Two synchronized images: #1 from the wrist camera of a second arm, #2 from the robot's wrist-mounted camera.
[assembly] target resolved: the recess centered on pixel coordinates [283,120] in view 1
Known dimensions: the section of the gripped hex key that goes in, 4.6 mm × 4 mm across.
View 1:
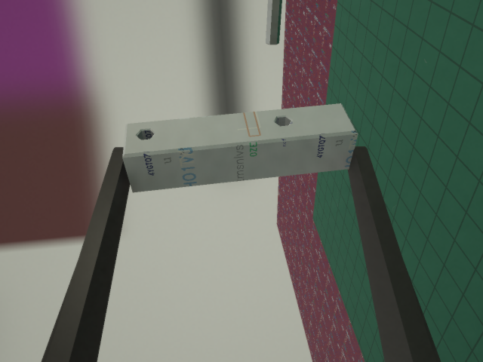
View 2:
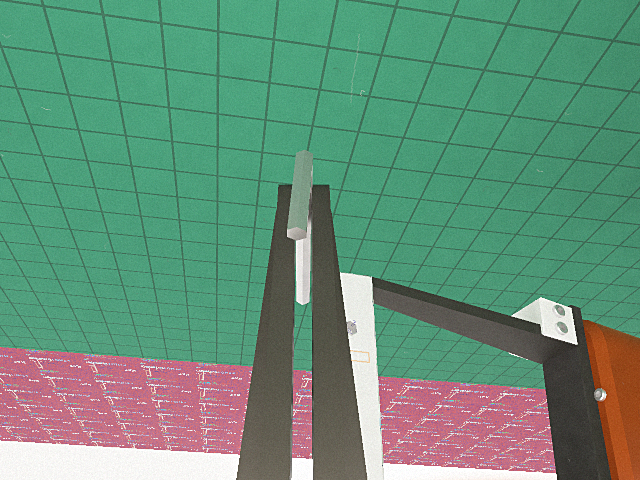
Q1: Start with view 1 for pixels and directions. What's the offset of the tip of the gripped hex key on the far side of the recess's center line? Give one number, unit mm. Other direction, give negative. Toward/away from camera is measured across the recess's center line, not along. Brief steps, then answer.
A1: View 1: tip at [272, 43], recess at [283, 120]
View 2: tip at [303, 299], recess at [350, 327]
Let g be the gap along the axis, d the offset away from view 1's camera, and s the offset to the right in view 1
s ≈ -4.9 mm
In view 1 it looks 25.0 mm out along the axis: 0.8 g + 0.6 d + 0.01 s = 25.0
In view 2 it looks -16.9 mm across the axis (right is positive): -0.92 d - 0.4 s = -16.9
Solving: g = 15.9 mm, d = 20.5 mm
Answer: 20.5

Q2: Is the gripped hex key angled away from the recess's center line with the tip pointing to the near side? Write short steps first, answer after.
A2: If it were straight, the gripped hex key would be seen about 63° from end-on
It's seen about 78° from end-on
Its tail end leans 78 - 63 = 15° to the far side, so its tip points to the near side
Answer: Yes
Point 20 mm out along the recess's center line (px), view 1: [287, 65]
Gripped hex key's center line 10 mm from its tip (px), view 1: [274, 11]
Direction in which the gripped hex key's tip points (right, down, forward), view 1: [-0.03, 0.87, 0.50]
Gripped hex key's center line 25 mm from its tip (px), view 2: [303, 251]
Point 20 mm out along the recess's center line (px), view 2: [371, 301]
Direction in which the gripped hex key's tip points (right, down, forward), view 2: [-0.02, 0.62, 0.78]
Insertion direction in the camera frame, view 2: [-0.28, 0.54, 0.80]
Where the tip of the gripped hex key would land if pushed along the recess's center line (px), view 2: [291, 320]
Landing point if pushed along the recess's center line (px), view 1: [270, 85]

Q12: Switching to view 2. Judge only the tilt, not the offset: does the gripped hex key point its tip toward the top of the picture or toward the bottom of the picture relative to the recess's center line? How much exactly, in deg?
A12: 4° down

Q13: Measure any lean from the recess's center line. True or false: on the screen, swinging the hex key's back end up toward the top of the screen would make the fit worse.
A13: True
